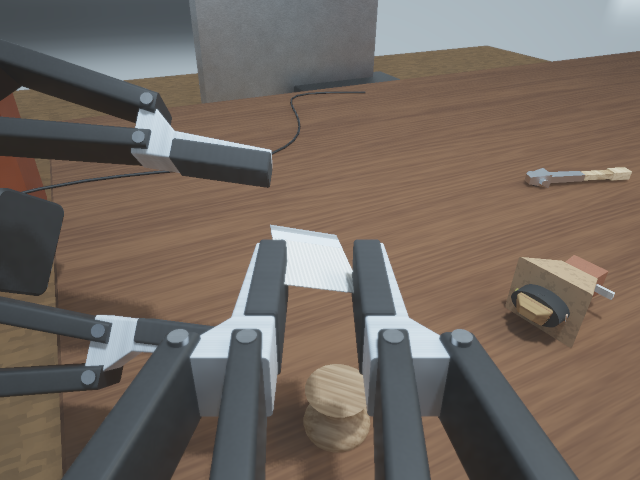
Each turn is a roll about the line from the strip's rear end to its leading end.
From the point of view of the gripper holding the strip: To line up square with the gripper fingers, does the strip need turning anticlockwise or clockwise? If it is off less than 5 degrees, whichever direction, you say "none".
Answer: Anticlockwise
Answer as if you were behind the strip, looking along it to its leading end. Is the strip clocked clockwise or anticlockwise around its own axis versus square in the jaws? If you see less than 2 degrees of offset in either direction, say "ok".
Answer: Clockwise
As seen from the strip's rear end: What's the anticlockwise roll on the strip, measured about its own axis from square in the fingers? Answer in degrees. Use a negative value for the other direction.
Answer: -15.2
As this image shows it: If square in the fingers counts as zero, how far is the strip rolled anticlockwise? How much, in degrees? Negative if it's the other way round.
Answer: -15.2
